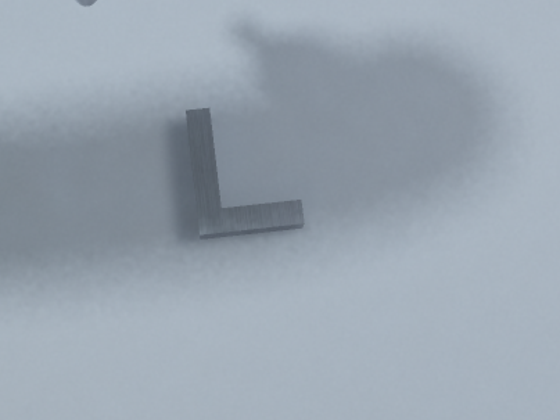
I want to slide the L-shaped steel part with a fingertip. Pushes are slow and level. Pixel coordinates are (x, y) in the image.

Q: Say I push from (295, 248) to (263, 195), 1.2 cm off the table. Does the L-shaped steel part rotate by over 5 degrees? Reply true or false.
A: true

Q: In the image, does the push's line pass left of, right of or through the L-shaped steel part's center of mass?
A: Right of it

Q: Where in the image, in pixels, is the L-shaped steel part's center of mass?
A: (226, 190)

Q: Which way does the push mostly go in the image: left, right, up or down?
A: up
